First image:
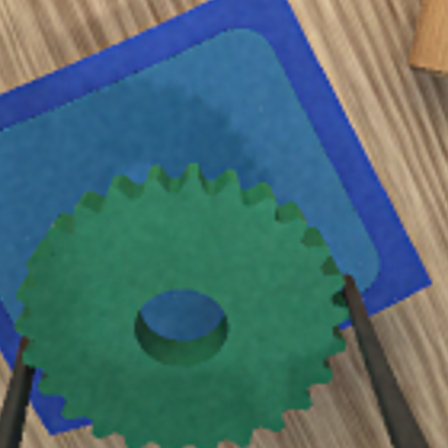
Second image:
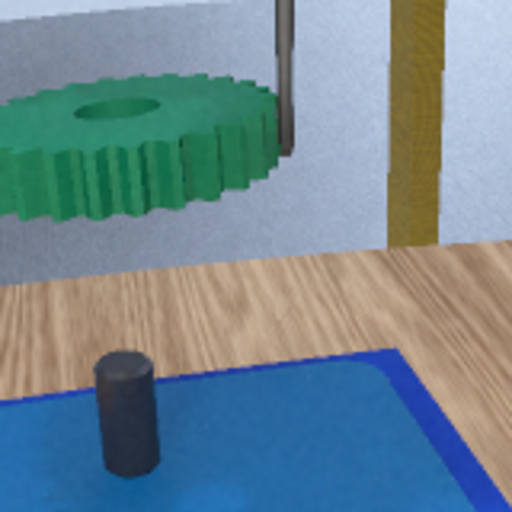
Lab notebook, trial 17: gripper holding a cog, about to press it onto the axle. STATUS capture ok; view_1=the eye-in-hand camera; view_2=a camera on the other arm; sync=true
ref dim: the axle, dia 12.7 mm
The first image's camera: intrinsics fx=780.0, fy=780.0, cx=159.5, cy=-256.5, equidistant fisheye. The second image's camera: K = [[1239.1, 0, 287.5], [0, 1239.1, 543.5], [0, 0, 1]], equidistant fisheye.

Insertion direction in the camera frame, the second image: [0.02, 0.81, 0.58]
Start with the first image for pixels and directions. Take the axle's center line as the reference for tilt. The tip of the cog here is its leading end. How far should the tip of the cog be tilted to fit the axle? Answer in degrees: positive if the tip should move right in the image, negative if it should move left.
+2.4°
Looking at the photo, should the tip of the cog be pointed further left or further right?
It should be pointed further right.
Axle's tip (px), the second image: [122, 360]
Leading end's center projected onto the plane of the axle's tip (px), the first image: [192, 241]
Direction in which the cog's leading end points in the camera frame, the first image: [0.04, 0.32, 0.95]
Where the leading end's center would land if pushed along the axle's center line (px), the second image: [140, 374]
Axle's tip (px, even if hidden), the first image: [215, 260]
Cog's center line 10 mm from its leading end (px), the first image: [181, 324]
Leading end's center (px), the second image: [123, 169]
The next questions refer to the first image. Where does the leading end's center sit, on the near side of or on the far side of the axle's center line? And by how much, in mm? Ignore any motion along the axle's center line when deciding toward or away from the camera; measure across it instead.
Near side, 4.7 mm
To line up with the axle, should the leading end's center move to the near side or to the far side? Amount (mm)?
Far side, 4.7 mm
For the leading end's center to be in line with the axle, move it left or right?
Right
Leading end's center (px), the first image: [182, 304]
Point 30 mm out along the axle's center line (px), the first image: [213, 303]
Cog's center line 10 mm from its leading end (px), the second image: [118, 119]
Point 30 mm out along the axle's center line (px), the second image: [110, 227]
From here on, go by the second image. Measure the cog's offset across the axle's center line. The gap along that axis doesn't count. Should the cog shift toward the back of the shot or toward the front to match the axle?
Toward the back
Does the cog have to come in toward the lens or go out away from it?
out
